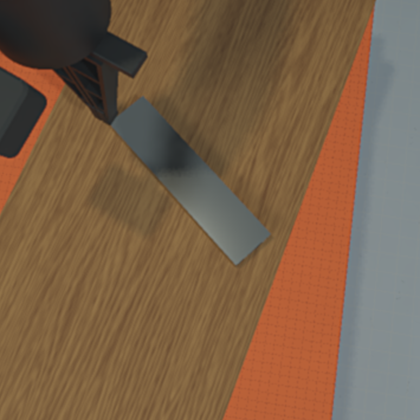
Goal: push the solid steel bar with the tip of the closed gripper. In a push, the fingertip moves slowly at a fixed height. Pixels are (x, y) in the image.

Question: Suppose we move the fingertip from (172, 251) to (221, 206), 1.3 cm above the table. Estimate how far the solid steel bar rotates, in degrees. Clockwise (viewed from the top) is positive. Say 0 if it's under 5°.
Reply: -19
